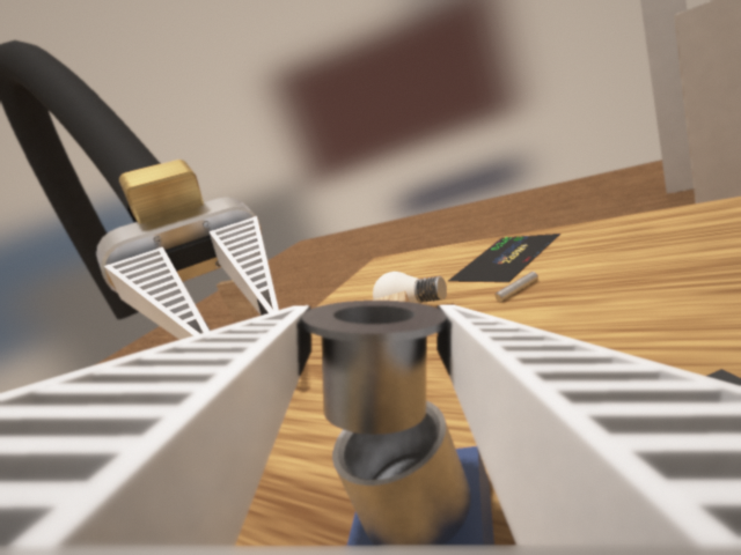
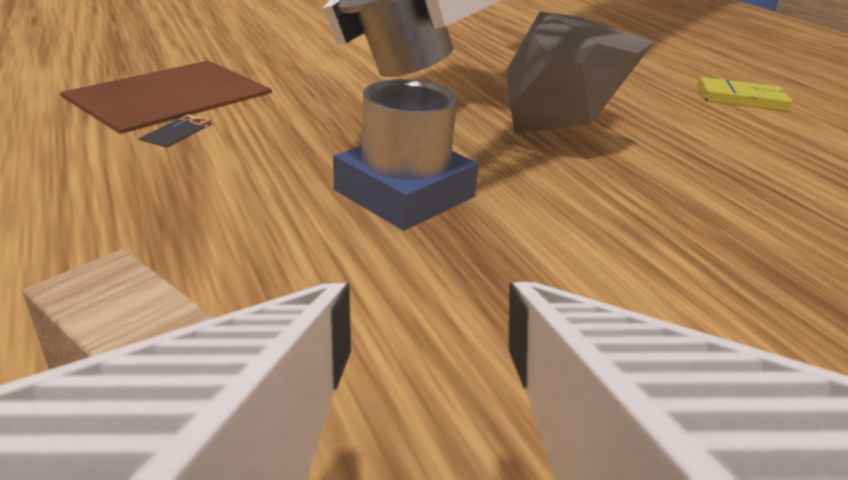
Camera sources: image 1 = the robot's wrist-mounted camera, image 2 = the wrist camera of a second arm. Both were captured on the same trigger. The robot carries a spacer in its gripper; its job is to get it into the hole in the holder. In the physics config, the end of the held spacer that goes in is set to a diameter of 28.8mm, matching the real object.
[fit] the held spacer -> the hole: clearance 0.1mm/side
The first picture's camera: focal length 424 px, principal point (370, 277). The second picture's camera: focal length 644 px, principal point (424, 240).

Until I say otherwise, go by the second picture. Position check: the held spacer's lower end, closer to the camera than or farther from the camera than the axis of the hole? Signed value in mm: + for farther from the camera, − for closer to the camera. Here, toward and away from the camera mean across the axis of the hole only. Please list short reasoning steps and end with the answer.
The second picture: bottom at (415, 60), hole at (410, 94)
The first picture: bottom at (374, 408), hole at (387, 436)
Let g be the gap along the axis, d the offset away from the second picture's camera, and s the offset to the right in the second picture
s ≈ 1.3 mm
In the second picture it looks 12.5 mm out along the axis: 0.94 g + 0.35 d = 12.5
In the first picture it looks 8.2 mm out along the axis: 0.8 g - 0.57 d - 0.2 s = 8.2
Solving: g = 12.4 mm, d = 2.5 mm
=> +2.5

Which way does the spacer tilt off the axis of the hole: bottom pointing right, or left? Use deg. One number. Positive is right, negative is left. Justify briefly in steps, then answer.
Bottom at (415, 60)
20 mm back along its center line: (398, 6)
If it were straight, that would be at (419, 3)
The difference has a component of 21.1 px left
At about 2.85 px/mm, that's 21.1 / 2.85 = 7.4 mm
Its tail end leans asin(7.4 / 20) = 22° that way, so its bottom points right
=> +22
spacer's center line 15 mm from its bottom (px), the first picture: (374, 357)
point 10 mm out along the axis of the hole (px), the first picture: (376, 409)
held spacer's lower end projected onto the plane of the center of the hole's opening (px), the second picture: (413, 92)
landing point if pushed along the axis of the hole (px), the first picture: (389, 442)

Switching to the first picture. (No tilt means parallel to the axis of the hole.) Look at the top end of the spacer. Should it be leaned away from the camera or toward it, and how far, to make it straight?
Toward the camera, 6 degrees
